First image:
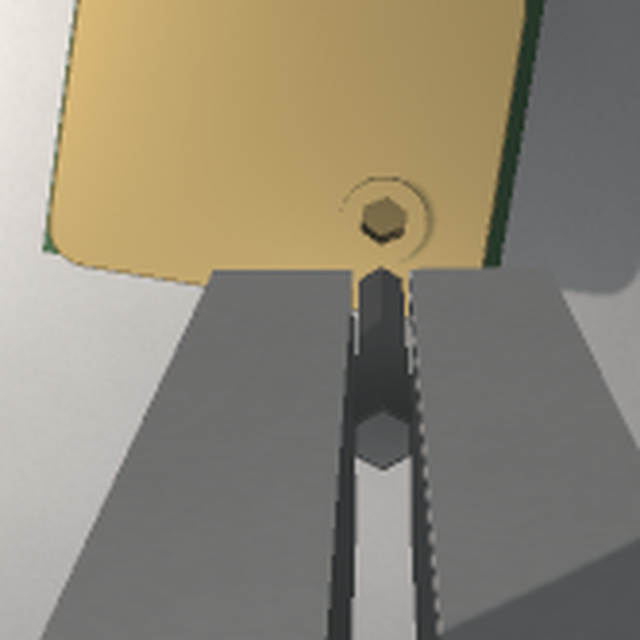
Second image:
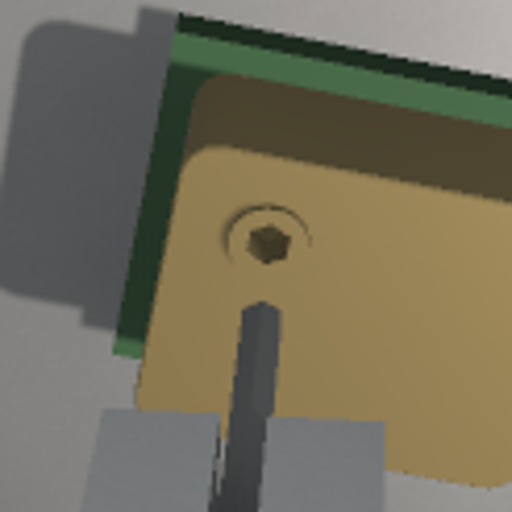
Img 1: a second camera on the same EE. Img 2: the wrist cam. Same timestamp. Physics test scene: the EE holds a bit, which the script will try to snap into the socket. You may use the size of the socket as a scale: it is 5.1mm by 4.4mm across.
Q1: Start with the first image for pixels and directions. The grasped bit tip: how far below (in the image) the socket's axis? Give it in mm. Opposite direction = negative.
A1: 2.6

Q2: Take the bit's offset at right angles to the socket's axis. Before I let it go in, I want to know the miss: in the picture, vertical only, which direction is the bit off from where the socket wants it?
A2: Down

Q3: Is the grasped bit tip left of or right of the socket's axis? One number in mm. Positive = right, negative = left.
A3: -0.3

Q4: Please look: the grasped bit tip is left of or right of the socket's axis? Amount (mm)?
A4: Left, 0.3 mm

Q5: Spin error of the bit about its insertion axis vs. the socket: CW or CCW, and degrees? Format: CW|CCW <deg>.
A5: CCW 9
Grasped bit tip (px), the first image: (381,290)
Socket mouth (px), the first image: (383,221)
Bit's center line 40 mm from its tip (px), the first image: (382,430)
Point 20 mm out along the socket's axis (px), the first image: (384,263)
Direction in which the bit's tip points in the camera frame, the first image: [0.00, -0.10, 0.99]
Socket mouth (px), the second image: (268,244)
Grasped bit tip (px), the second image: (262,318)
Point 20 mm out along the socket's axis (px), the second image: (257,343)
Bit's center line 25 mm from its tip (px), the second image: (246,467)
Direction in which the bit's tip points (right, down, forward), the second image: [0.02, -0.41, 0.91]
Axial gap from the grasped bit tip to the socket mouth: 19.4 mm
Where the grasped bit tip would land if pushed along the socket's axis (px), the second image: (272,223)
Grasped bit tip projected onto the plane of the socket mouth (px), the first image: (381,246)

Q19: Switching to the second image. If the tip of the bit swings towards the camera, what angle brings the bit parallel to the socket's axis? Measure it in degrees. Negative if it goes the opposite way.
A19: 0
